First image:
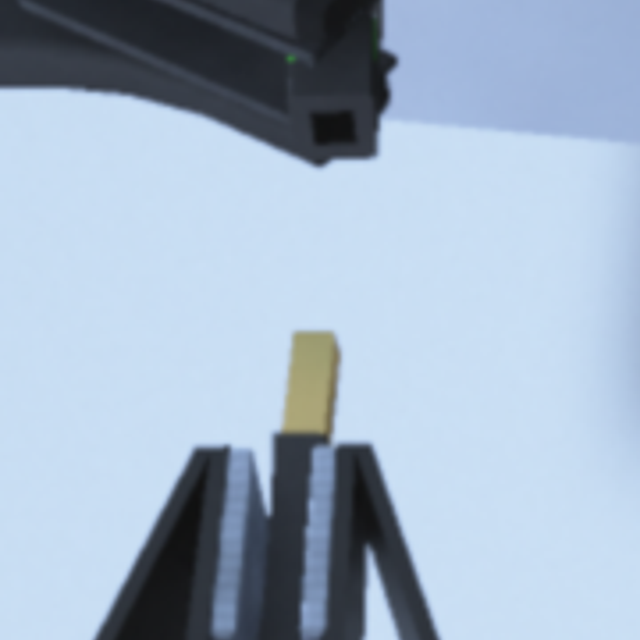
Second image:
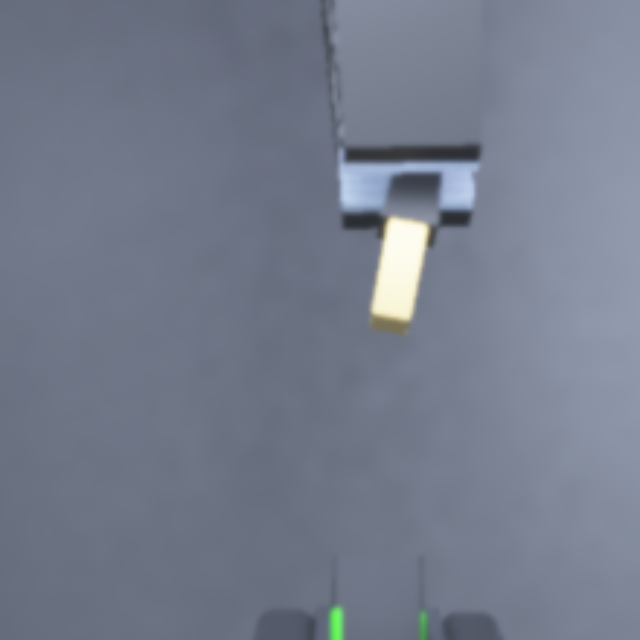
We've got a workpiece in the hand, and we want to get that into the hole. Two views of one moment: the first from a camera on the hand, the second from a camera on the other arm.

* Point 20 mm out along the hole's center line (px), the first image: (324, 272)
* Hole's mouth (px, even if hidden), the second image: (377, 570)
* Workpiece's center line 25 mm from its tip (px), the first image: (290, 586)
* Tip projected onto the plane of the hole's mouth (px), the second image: (388, 569)
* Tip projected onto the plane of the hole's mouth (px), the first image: (330, 136)
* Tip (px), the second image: (389, 324)
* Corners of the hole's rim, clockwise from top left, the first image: (309, 111), (353, 110), (357, 144), (314, 145)
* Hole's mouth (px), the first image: (333, 128)
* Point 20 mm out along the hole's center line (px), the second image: (378, 390)
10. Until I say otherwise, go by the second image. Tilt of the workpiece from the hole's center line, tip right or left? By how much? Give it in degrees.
Left, 10 degrees
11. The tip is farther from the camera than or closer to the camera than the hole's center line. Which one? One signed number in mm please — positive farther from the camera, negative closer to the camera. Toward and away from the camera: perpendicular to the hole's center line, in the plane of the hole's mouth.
-0.4
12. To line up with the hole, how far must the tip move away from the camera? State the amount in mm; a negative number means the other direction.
0.4
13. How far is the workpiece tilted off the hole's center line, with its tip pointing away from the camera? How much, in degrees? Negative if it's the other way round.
4
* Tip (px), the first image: (317, 341)
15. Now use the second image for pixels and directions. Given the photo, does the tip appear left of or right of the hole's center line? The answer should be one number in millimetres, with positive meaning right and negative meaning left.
1.1
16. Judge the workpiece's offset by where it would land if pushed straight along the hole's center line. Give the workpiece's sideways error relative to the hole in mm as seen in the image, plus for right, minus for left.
+1.1 mm
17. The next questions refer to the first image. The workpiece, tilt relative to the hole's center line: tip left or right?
Right
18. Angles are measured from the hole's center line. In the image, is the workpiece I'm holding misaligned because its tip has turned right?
Yes
